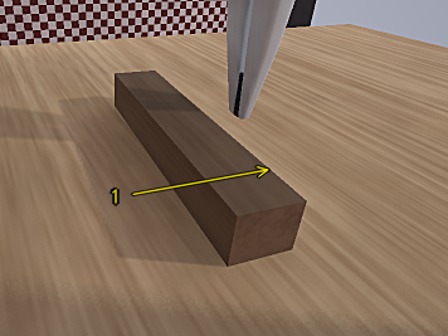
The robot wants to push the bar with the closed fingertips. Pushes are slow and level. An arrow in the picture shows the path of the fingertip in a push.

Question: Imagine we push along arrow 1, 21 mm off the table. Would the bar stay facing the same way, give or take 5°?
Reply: No.
